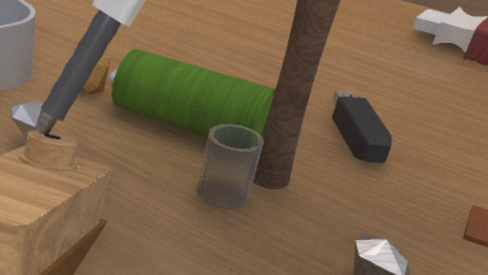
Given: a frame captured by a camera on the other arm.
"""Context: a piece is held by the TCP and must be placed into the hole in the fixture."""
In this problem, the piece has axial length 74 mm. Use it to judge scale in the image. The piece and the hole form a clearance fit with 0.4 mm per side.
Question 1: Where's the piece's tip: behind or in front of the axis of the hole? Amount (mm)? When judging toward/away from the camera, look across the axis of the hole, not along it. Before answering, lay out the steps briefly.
Tip at (41, 131), hole at (52, 136)
Gap along the axis ≈ 1.0 mm
Pushed straight in, it lands at (41, 134)
Its miss has a component of 0.4 px away from the viewer
Scale that way ≈ 0.63 px/mm
Offset = 0.4 / 0.63 = 0.6 mm
Answer: behind, 0.6 mm
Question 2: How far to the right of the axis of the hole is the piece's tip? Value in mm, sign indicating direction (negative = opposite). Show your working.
Tip at (41, 131), hole at (52, 136)
Gap along the axis ≈ 1.0 mm
Pushed straight in, it lands at (41, 134)
Its miss has a component of 11.9 px to the left
Scale that way ≈ 2.83 px/mm
Offset = 11.9 / 2.83 = 4.2 mm
Answer: -4.2
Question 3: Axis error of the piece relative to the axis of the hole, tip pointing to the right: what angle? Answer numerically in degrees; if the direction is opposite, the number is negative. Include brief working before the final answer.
Tip at (41, 131)
30 mm back along its center line: (85, 57)
If it were straight, that would be at (57, 46)
The difference has a component of 29.7 px to the right
At about 2.94 px/mm, that's 29.7 / 2.94 = 10.1 mm
Its back end leans asin(10.1 / 30) = 20° that way, so its tip points to the left
Answer: -20
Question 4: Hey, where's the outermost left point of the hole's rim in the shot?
(44, 135)
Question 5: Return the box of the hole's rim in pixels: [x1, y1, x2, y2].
[44, 134, 61, 139]
